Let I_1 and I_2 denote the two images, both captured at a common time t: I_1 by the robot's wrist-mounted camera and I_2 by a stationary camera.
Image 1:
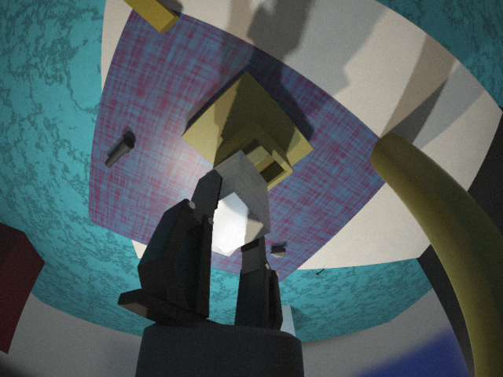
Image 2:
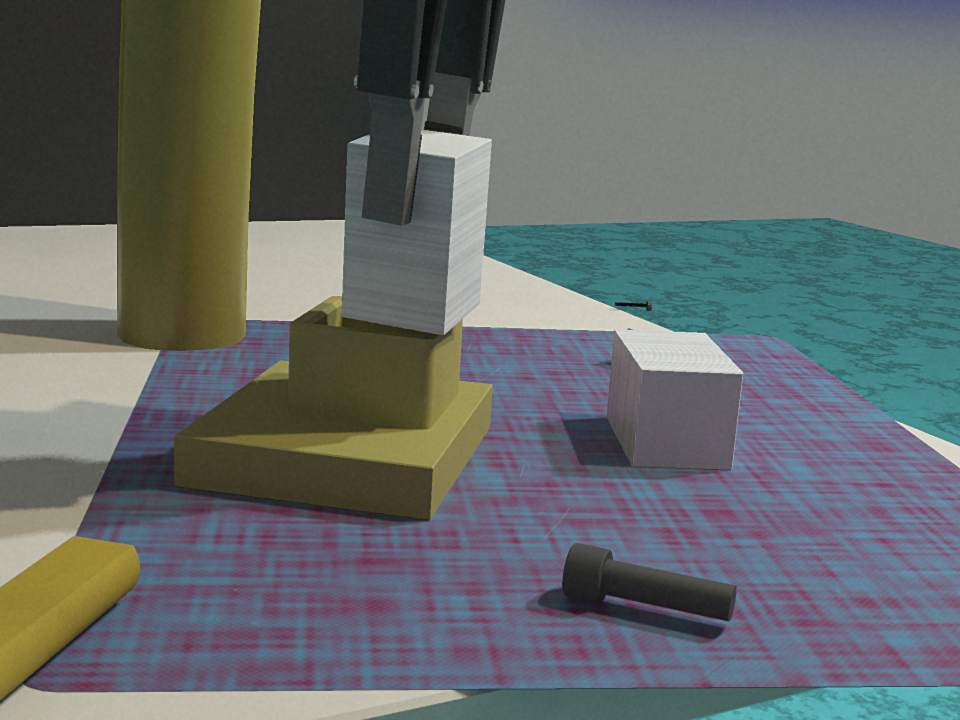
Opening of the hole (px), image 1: [253, 170]
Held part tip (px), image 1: [236, 177]
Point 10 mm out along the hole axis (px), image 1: [254, 175]
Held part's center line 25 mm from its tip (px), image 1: [234, 191]
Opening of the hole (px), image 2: [379, 316]
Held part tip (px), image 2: [412, 311]
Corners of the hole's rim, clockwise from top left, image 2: [309, 322], [343, 299], [445, 310], [420, 334]
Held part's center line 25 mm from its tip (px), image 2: [415, 253]
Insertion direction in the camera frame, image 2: [-0.06, 0.97, 0.26]
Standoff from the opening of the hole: 6 mm
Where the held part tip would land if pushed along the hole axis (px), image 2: [411, 323]
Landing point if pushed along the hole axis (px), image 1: [236, 175]

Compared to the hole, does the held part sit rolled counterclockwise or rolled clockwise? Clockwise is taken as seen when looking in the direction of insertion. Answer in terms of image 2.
Clockwise

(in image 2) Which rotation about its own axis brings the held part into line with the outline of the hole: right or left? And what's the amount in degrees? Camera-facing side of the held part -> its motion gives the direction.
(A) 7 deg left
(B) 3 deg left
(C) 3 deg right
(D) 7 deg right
D

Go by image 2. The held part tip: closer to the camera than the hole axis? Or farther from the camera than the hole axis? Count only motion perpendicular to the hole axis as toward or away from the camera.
Closer

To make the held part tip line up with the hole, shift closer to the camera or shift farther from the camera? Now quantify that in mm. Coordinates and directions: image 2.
12 mm farther

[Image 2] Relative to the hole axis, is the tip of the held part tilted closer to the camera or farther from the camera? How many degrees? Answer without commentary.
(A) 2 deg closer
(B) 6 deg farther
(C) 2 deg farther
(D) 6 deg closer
B

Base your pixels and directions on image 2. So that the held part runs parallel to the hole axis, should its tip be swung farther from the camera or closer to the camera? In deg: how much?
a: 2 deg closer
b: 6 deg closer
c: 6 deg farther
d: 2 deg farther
b

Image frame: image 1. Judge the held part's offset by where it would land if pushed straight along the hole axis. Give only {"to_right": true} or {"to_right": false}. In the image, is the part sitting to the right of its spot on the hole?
{"to_right": false}

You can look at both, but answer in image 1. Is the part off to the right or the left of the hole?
It's off to the left.
